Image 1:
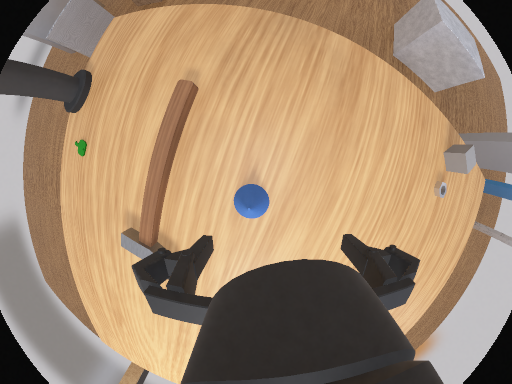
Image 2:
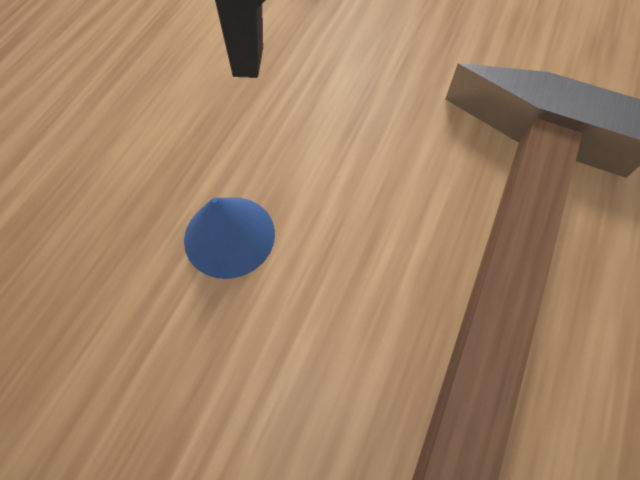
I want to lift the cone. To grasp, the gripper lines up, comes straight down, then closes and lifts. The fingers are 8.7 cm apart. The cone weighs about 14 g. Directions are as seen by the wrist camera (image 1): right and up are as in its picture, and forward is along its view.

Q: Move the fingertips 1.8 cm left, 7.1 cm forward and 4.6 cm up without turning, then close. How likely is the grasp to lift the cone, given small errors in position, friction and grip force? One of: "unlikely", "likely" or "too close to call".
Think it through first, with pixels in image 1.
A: Open fingertips: (211, 181) and (295, 180)
Their height above the table: 1.9 cm
Way in: clear.
Between the pads: nothing. They close 1.2 cm to the side of it.
Answer: unlikely
